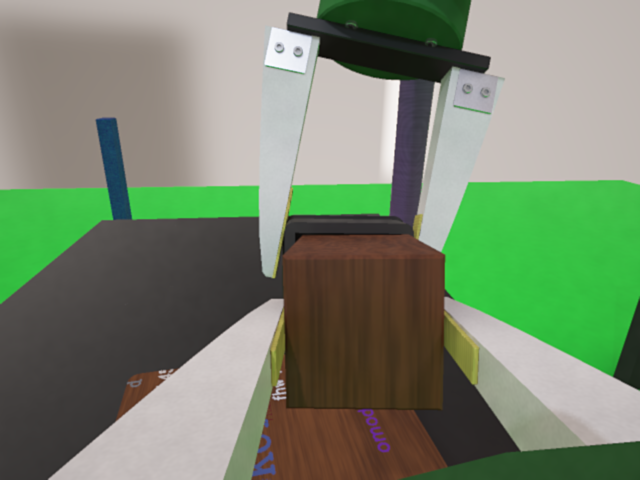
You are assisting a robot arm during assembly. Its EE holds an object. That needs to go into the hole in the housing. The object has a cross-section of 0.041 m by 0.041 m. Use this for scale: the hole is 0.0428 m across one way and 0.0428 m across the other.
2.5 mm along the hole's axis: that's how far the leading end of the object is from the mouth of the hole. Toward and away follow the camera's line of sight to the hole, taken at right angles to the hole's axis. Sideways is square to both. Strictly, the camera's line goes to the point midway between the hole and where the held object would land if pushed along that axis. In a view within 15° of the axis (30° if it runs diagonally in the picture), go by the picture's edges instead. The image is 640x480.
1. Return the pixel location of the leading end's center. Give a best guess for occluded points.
[355, 286]

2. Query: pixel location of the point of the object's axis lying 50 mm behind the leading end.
[362, 327]

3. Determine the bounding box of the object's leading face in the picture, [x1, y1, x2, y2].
[304, 236, 406, 335]

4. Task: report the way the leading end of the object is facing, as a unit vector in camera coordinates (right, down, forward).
[0.05, -0.10, 0.99]

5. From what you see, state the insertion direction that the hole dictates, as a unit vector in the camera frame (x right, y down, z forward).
[-0.05, -0.13, 0.99]

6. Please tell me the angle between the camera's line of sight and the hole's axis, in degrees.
15°

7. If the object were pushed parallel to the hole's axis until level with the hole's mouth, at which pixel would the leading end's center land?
[354, 285]

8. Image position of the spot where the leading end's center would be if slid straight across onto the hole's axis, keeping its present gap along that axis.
[349, 288]

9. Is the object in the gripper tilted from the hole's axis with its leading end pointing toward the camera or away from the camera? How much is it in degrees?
Away, 4°

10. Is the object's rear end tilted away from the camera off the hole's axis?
No

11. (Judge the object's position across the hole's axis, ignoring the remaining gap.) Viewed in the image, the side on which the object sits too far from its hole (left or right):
Right

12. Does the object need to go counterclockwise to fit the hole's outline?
No

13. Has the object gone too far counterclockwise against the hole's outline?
Yes

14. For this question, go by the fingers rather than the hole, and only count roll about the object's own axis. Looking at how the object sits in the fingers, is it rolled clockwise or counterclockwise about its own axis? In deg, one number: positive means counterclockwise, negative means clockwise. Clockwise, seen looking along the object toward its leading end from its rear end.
0
